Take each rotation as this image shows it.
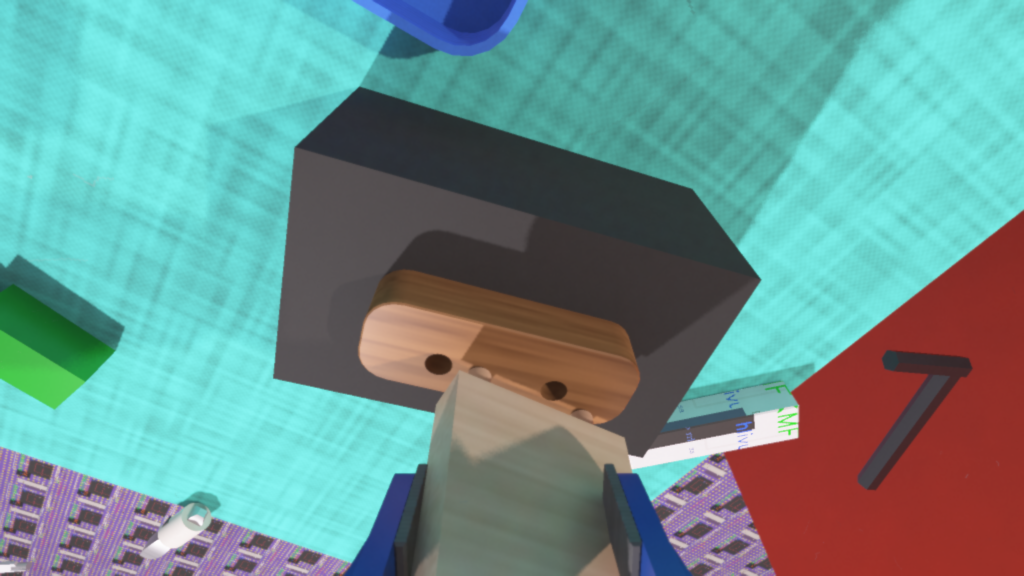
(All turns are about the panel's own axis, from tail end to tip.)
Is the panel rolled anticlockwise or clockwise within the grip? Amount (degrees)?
29 degrees clockwise
